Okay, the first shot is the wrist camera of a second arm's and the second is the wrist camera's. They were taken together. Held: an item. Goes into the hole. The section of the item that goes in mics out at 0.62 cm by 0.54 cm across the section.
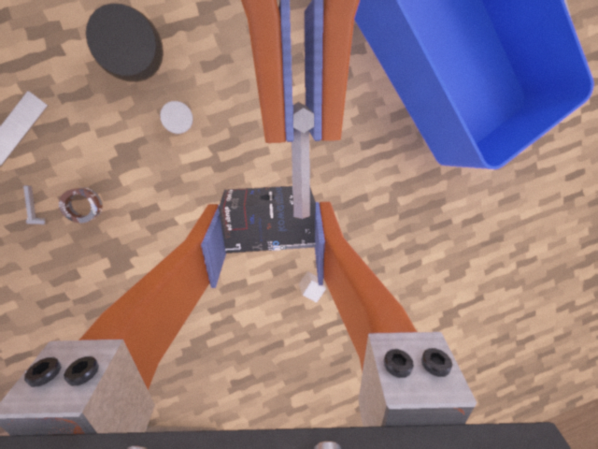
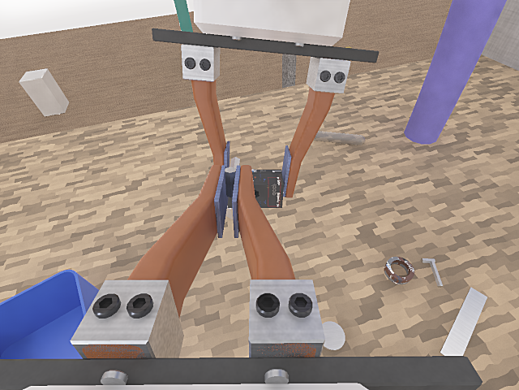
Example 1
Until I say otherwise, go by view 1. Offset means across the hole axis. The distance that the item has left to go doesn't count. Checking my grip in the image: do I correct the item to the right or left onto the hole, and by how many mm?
Left, 13 mm
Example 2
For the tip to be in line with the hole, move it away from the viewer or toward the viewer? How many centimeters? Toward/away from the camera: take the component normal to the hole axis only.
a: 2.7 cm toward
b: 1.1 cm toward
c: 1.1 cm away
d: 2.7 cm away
d
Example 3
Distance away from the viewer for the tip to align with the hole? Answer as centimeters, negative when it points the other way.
+2.7
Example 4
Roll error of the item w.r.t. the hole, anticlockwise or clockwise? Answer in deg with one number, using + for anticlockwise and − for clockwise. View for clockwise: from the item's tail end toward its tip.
0
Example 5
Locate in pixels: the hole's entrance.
(267, 197)
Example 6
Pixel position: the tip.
(301, 215)
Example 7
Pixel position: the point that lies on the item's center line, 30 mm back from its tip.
(299, 124)
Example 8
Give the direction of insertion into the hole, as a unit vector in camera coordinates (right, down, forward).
[0.02, 0.88, 0.47]
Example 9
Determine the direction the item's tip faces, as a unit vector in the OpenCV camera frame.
[0.02, 0.88, 0.47]
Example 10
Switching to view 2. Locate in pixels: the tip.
(235, 160)
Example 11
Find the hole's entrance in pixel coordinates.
(254, 194)
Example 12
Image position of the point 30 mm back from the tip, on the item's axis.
(232, 186)
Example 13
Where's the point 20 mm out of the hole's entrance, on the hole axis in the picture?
(254, 211)
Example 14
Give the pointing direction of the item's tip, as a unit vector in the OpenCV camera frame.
[-0.01, -0.56, 0.83]
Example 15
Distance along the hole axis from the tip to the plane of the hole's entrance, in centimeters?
0.4 cm
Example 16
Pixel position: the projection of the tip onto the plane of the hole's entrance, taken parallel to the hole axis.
(236, 157)
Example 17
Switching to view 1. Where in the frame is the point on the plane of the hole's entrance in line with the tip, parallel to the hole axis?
(301, 226)
